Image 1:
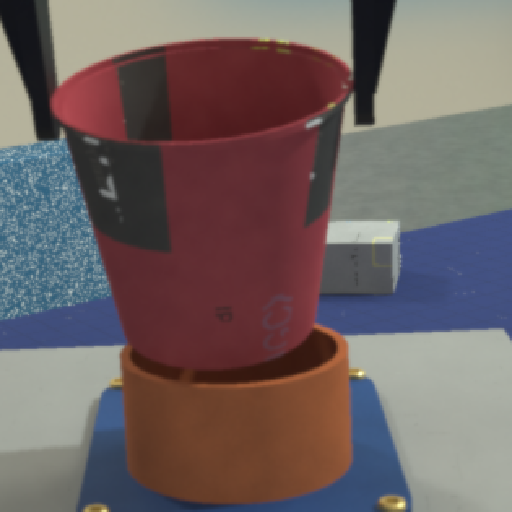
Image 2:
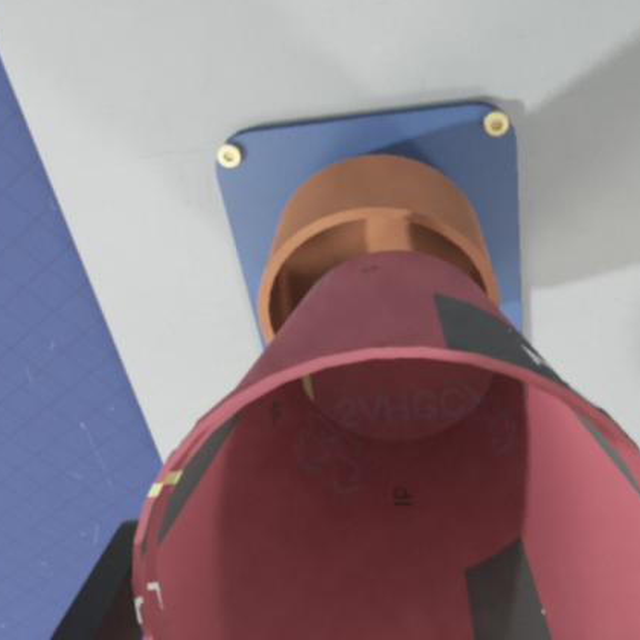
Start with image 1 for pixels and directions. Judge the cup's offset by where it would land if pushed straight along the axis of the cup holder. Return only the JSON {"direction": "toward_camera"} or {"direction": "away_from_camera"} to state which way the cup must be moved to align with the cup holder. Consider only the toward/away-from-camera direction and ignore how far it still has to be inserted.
{"direction": "toward_camera"}
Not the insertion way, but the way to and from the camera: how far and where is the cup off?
6.0 mm too far from the camera
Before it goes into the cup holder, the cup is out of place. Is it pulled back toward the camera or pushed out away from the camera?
Pushed out
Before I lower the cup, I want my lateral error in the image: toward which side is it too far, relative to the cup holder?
The left.
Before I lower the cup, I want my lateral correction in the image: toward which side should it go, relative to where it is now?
The right.
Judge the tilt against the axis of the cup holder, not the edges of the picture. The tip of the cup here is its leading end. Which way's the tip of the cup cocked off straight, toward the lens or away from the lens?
Away
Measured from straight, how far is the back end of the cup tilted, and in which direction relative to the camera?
12°, toward the camera
